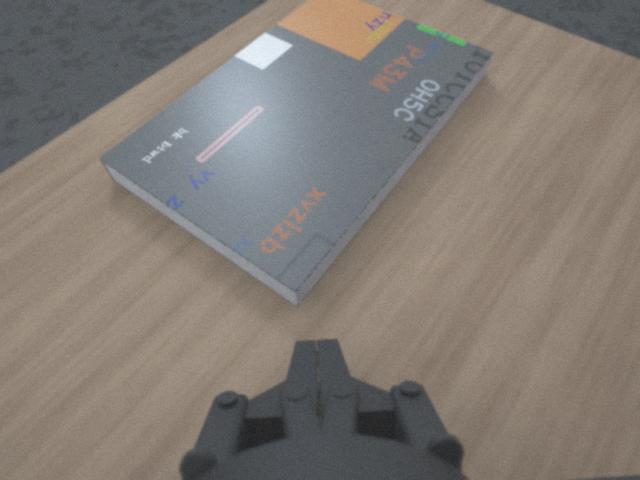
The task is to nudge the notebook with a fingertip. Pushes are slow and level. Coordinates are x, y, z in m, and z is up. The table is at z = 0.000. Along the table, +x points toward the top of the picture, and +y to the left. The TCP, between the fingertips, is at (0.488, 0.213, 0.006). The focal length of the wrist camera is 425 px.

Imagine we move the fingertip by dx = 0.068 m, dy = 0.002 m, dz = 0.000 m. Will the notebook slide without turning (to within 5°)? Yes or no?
No

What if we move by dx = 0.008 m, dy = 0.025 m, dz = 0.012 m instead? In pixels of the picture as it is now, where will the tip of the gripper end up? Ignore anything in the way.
(230, 321)

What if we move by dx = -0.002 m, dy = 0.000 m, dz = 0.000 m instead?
(317, 367)

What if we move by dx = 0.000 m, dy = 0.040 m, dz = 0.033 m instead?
(143, 321)

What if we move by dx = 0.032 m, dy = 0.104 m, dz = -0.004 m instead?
(17, 273)

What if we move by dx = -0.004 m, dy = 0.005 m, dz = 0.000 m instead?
(299, 373)
